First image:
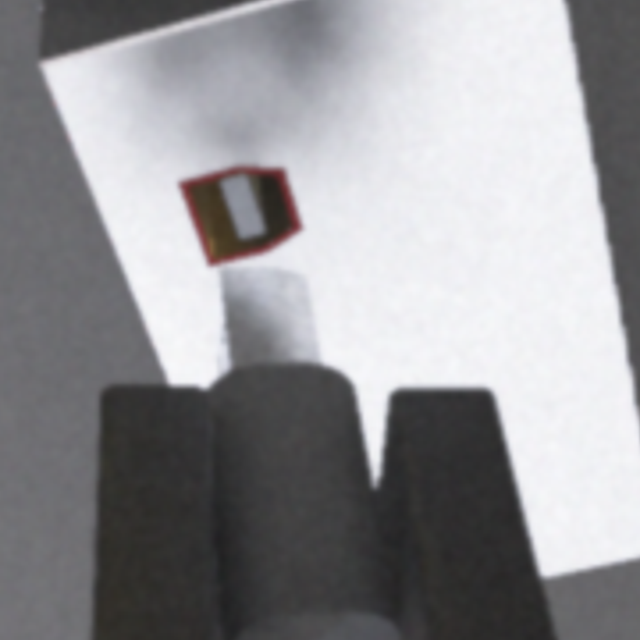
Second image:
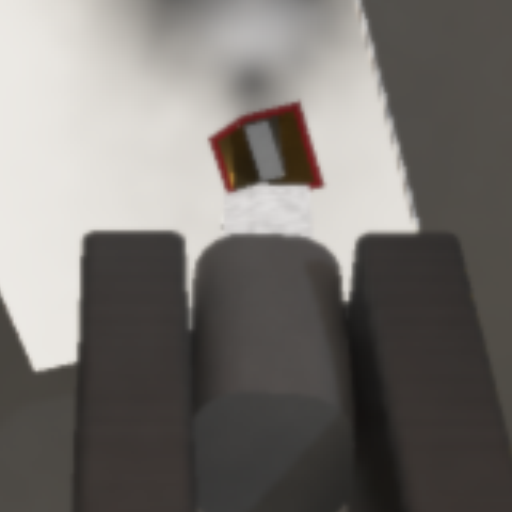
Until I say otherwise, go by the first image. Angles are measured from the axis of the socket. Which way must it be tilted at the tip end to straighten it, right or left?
right
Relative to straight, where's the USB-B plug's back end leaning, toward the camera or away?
It's leaning away from the camera.
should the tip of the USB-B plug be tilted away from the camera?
yes
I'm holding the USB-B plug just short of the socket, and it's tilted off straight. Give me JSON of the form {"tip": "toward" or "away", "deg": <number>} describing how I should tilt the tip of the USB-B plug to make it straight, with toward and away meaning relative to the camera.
{"tip": "away", "deg": 7}
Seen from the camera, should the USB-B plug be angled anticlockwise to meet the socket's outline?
Yes
